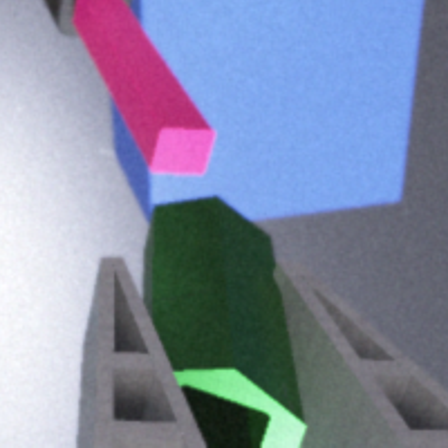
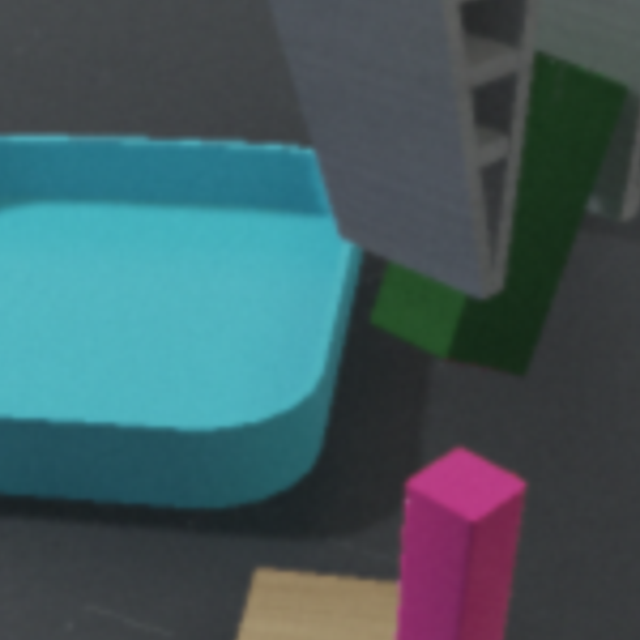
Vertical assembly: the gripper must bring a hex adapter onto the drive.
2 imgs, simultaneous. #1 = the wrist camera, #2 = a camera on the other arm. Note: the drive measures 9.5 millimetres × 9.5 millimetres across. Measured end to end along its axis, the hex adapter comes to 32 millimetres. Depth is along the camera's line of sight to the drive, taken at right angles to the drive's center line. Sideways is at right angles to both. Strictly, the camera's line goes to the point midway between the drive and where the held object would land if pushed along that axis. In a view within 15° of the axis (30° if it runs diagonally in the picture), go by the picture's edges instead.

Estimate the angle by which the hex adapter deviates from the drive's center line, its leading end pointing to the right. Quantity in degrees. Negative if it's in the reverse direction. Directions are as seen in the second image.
-13
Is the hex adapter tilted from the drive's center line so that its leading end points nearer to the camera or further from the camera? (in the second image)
Nearer
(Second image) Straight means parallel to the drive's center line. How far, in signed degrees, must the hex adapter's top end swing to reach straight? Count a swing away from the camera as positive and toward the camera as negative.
-17°
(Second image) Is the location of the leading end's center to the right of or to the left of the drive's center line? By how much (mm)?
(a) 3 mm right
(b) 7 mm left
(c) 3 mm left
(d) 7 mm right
c
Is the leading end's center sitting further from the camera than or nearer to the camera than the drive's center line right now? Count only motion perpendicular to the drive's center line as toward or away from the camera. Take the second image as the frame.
Further
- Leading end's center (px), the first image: x=204, y=242
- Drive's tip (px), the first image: x=182, y=151
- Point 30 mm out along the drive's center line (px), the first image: x=272, y=299
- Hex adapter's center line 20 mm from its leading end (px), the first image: x=211, y=346
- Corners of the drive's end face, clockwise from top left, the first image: x=161, y=128, x=216, y=130, x=203, y=174, x=150, y=171
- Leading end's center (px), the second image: x=450, y=340
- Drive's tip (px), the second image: x=466, y=483
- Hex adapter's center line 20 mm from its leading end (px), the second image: x=511, y=162
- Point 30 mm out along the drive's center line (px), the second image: x=492, y=238
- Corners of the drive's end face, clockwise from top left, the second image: x=405, y=483, x=459, y=448, x=527, y=484, x=473, y=521
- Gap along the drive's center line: 15 mm
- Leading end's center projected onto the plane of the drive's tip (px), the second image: x=439, y=457
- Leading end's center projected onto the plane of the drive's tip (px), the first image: x=167, y=174
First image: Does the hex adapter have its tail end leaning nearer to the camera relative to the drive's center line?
Yes
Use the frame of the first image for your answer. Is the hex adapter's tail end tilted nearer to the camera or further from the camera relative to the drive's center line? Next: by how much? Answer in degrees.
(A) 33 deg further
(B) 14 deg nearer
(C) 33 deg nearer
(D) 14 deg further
B
